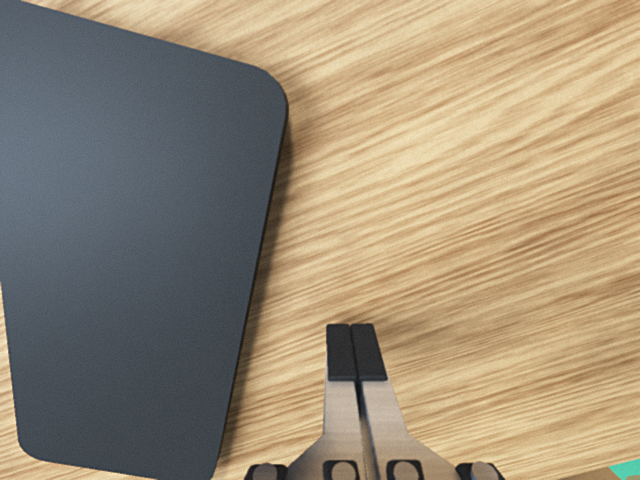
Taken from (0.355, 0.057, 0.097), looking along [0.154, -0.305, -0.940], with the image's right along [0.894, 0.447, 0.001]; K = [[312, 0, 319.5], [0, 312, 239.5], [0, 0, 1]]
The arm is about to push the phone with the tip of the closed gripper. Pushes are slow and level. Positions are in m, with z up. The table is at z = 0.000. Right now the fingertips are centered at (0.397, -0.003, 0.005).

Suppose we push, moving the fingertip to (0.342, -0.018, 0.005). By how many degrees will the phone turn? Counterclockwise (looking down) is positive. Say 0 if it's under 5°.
0
